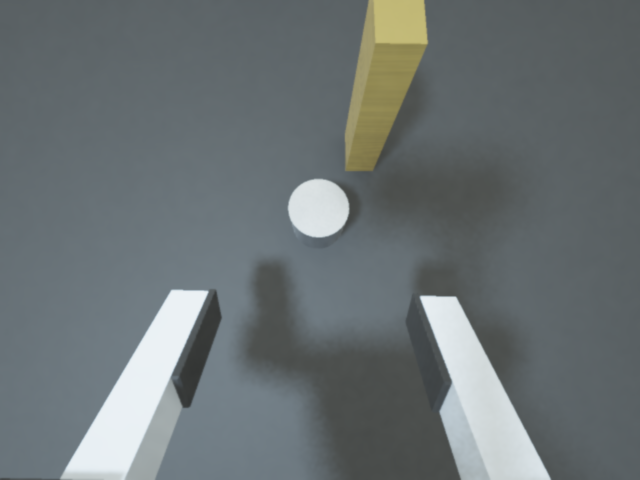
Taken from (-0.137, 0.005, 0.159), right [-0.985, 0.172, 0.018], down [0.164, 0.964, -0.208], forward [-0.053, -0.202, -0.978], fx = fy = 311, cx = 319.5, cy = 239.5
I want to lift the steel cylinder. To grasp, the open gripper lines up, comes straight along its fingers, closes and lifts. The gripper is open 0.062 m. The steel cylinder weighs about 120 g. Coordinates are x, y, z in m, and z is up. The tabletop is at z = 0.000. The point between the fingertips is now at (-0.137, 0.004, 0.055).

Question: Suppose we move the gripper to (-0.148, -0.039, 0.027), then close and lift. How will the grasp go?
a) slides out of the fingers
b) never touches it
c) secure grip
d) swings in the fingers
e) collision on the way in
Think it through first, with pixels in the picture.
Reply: Open fingertips: (251, 200) and (390, 204)
Their height above the table: 0.027 m
Way in: clear.
The fingers overlap it by 0.008 m from their tips.
Width at the pads: 0.025 m
Once gripped, the pads press on it head-on.
Weight: about 120 g
Center of mass: (318, 216)
The pads can hold that.
Answer: c
